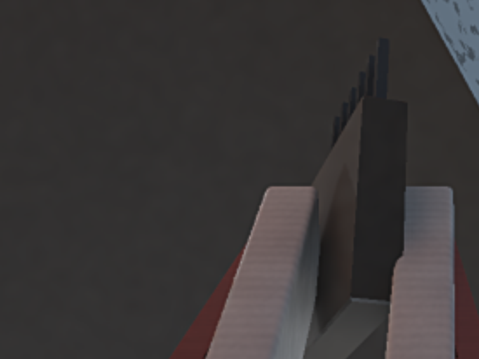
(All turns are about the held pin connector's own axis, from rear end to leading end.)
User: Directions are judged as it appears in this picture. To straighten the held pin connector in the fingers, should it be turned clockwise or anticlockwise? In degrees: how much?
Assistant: Anticlockwise, 19 degrees
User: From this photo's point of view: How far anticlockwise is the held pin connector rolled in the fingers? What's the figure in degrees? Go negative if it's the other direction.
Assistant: -19
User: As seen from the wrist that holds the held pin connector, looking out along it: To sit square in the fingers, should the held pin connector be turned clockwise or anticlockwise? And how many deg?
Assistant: Anticlockwise, 19 degrees
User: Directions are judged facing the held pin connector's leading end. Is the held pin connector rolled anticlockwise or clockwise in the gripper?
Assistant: Anticlockwise
